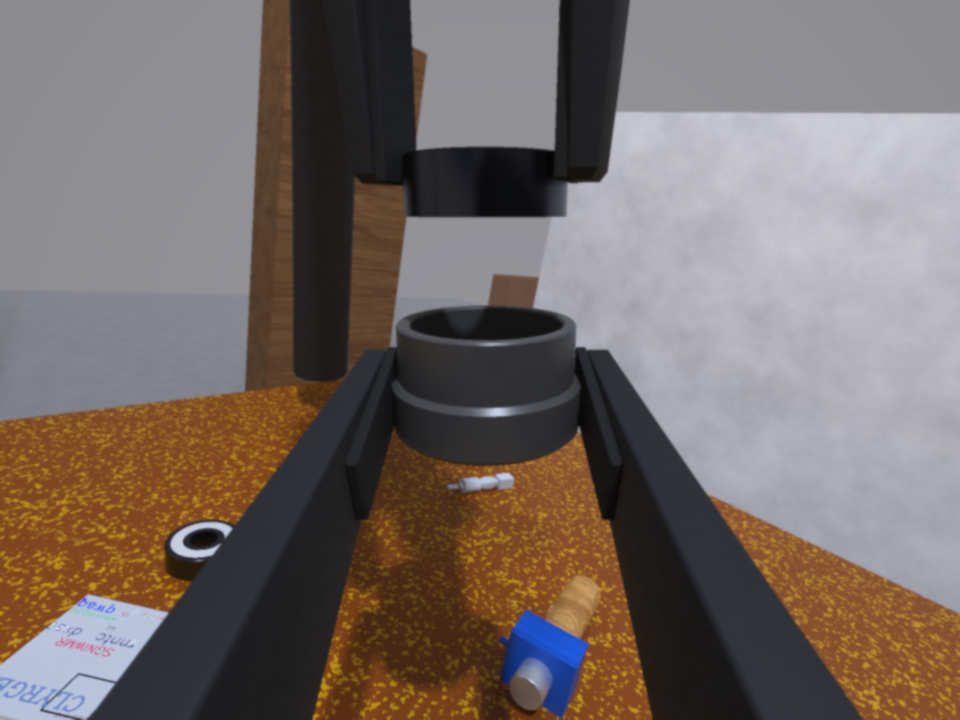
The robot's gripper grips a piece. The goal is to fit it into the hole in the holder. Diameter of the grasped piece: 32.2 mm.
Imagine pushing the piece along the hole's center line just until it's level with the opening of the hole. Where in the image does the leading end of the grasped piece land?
(486, 321)
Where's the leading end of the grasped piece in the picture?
(485, 216)
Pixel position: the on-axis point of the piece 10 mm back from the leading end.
(485, 162)
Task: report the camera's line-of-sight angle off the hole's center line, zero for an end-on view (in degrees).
78°
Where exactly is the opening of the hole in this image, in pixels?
(486, 321)
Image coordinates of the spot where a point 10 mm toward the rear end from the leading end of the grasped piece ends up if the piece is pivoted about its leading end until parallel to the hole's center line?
(485, 162)
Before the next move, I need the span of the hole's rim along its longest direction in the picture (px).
154 px
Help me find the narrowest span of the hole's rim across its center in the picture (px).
33 px
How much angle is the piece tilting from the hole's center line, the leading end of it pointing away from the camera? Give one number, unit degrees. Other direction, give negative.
0
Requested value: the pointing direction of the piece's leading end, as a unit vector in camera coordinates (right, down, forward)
[0.00, 0.95, 0.30]
